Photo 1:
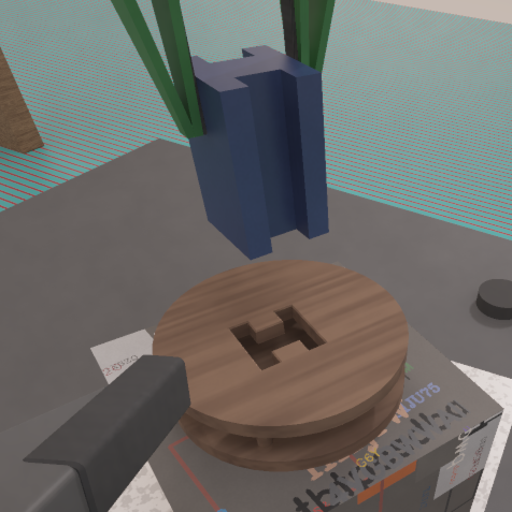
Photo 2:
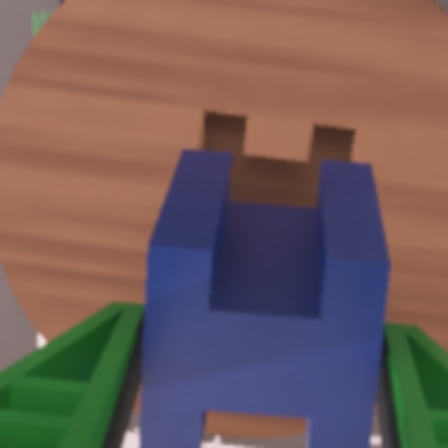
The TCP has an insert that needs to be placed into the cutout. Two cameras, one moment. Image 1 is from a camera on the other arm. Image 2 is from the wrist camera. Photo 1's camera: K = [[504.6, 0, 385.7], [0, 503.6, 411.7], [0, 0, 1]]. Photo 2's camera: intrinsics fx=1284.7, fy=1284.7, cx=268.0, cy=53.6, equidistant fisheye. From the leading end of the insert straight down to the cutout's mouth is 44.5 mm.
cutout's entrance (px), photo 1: (277, 335)
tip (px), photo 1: (268, 226)
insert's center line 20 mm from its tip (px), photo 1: (257, 152)
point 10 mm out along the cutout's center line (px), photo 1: (273, 312)
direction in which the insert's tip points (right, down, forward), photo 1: [-0.04, 0.65, 0.76]
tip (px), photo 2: (270, 245)
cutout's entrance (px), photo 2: (271, 193)
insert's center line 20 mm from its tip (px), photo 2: (265, 300)
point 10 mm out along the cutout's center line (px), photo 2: (270, 211)
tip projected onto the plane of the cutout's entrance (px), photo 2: (276, 158)
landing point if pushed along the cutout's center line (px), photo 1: (285, 345)
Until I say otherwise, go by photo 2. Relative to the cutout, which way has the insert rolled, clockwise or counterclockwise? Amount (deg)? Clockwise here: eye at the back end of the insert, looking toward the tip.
3 degrees counterclockwise
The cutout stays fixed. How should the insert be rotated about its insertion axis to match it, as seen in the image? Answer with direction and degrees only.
clockwise 3 degrees
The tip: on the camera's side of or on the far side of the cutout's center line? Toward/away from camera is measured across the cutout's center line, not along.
camera's side
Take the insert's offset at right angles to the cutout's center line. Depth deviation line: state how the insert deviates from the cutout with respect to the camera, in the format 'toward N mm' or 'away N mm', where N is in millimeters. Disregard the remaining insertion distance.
toward 6.1 mm
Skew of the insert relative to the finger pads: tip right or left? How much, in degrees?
0 degrees
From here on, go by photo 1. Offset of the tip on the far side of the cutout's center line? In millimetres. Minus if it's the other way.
-5.7
